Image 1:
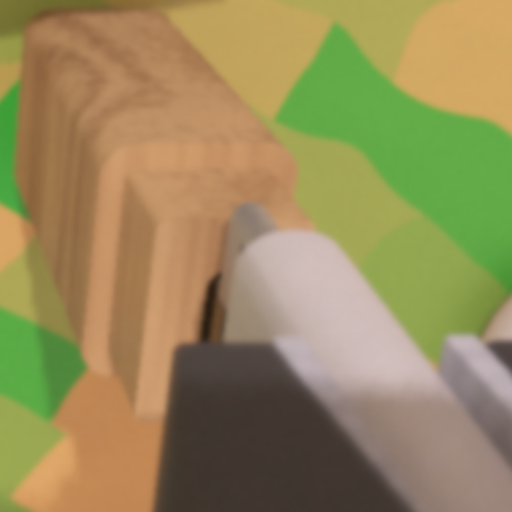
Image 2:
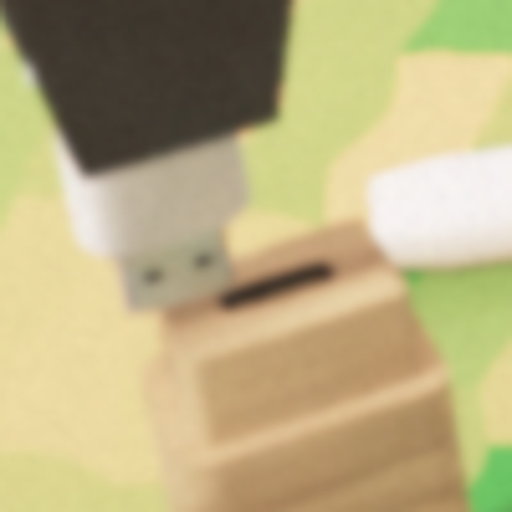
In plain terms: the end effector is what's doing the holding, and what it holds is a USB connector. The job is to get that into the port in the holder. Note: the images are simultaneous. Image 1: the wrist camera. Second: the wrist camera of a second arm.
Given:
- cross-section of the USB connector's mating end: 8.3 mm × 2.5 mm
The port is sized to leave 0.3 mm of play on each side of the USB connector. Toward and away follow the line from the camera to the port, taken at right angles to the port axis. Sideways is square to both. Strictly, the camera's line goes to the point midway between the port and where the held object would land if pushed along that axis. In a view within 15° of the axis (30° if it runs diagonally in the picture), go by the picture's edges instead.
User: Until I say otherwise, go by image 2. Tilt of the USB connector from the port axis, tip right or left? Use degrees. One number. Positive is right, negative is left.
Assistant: 0
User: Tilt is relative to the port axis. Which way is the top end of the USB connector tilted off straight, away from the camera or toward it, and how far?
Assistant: Toward the camera, 2 degrees
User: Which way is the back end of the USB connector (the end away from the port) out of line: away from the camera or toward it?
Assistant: Toward it
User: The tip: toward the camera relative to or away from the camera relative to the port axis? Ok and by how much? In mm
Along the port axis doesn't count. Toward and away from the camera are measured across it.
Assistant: Toward, 1.5 mm
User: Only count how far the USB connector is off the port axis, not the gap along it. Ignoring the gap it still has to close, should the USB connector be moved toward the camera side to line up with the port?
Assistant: No
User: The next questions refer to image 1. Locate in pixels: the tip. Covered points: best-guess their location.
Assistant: (242, 254)
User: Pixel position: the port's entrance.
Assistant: (222, 324)
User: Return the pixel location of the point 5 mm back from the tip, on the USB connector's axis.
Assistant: (267, 295)
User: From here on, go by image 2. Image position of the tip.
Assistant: (180, 294)
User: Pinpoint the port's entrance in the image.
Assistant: (277, 286)
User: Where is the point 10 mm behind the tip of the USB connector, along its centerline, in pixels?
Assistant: (158, 185)
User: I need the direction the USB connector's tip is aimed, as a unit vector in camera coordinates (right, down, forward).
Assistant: [0.03, 0.83, 0.56]
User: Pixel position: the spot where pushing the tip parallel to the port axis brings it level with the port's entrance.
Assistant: (185, 318)
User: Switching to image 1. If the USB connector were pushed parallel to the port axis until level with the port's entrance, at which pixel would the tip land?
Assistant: (231, 238)
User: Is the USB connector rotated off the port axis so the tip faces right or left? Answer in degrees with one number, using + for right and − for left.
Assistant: 2
